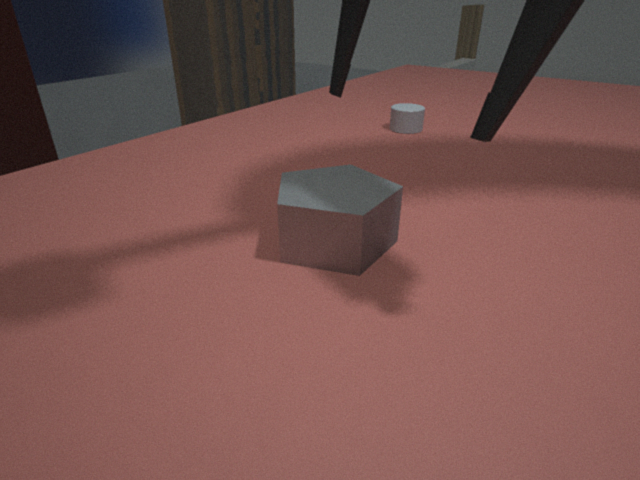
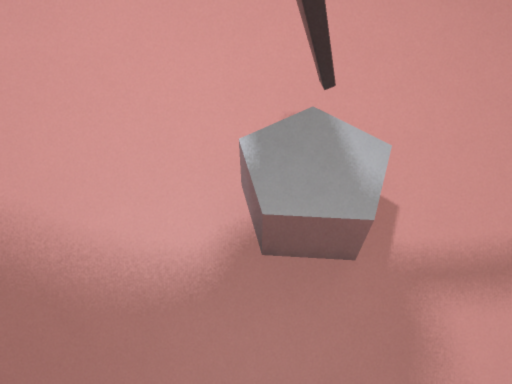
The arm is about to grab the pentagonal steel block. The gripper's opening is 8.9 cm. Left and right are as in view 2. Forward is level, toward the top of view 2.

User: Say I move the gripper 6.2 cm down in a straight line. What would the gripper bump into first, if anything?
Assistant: The pentagonal steel block
